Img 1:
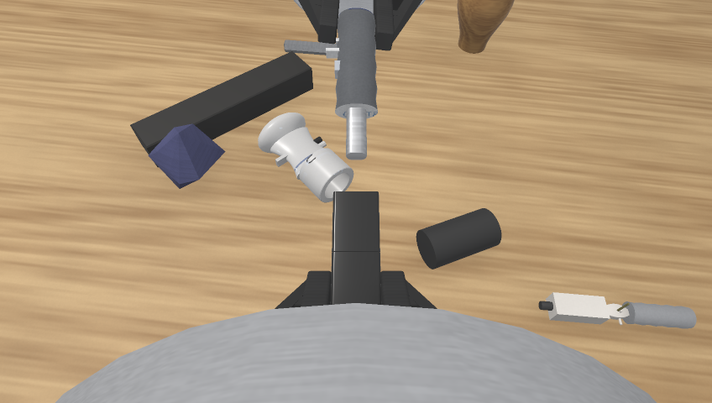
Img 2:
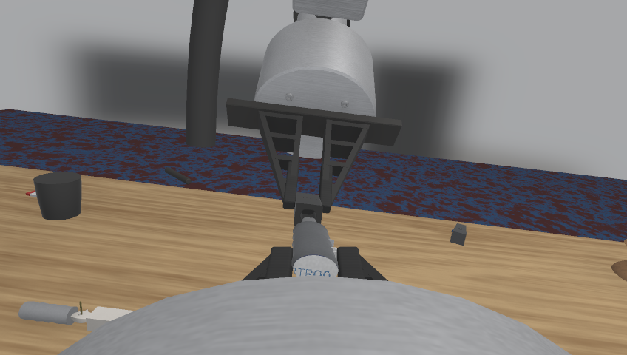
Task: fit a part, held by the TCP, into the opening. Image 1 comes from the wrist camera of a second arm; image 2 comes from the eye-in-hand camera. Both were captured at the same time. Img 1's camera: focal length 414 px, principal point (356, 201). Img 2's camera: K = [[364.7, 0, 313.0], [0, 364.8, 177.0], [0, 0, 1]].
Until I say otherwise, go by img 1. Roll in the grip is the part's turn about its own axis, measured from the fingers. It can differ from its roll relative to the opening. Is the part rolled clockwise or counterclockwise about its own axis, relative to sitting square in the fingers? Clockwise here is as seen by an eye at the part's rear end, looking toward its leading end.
clockwise
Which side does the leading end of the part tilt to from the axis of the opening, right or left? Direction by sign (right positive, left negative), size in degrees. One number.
0
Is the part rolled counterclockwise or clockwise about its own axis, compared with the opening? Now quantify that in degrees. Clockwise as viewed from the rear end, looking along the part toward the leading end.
0°
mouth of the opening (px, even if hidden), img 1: (355, 199)
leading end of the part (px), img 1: (356, 156)
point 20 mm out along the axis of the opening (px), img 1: (355, 139)
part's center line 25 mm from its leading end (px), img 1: (356, 88)
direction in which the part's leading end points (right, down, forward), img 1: [0.00, 0.92, -0.39]
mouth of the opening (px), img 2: (308, 215)
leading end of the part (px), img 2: (309, 222)
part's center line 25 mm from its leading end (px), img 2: (311, 238)
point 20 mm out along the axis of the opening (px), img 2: (309, 226)
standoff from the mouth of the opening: 14.1 mm
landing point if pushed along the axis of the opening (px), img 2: (308, 215)
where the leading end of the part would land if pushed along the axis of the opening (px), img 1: (356, 199)
